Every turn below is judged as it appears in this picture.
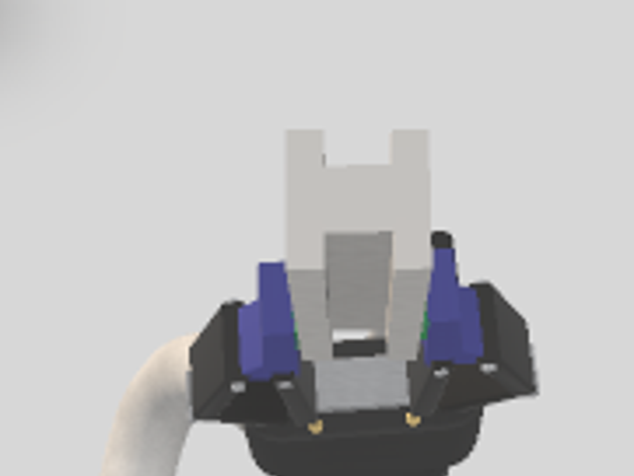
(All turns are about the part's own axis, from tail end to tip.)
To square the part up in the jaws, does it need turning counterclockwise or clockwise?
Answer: Counterclockwise
